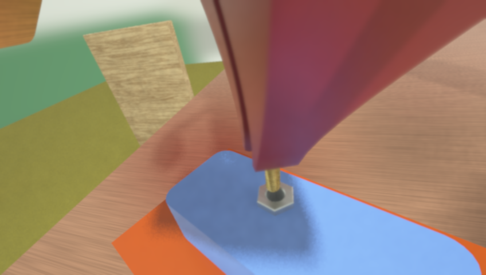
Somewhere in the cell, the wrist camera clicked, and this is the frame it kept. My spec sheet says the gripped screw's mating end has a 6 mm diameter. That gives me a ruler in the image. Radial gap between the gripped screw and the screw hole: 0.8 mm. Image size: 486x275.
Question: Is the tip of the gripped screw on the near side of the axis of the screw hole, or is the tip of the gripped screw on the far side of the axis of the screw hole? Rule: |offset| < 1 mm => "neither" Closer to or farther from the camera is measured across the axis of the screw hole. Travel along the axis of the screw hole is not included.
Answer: far side
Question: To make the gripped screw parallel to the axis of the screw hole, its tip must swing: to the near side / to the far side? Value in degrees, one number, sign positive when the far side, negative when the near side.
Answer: -10
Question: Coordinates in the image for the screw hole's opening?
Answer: (275, 193)
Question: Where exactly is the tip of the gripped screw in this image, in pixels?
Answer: (272, 186)
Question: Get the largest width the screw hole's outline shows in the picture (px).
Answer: 18
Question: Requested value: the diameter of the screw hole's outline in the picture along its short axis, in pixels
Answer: 14
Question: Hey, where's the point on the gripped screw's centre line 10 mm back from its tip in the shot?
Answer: (272, 171)
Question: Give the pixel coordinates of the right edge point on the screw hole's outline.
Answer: (284, 193)
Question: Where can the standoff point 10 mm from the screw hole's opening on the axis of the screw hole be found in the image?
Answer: (273, 176)
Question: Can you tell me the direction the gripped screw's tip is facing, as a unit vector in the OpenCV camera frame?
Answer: [0.11, 0.72, 0.69]
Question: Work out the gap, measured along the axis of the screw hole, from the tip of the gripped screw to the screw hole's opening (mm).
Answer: 2.2
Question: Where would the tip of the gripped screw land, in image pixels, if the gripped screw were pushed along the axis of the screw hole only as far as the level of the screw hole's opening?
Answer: (273, 189)
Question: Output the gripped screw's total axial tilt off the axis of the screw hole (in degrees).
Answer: 10
